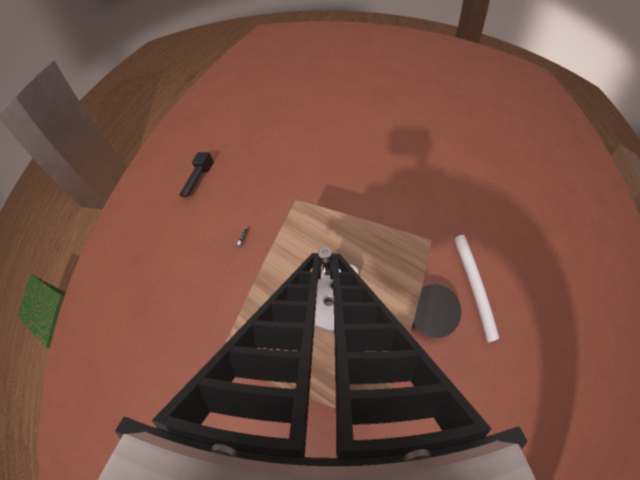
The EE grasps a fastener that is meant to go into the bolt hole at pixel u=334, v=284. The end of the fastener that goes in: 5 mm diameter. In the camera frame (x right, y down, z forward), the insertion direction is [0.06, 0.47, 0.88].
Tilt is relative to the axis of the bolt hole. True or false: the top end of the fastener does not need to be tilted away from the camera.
True
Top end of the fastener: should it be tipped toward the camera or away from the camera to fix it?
toward
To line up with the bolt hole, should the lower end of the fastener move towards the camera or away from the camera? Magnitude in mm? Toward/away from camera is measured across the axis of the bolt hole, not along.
3.3 mm towards
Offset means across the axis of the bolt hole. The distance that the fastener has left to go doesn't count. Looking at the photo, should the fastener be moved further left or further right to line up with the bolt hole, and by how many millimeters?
Further right, 4.3 mm
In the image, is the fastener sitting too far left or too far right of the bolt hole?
Left
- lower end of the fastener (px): (327, 272)
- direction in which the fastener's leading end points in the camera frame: [0.08, 0.60, 0.80]
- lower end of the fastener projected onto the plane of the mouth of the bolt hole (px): (328, 280)
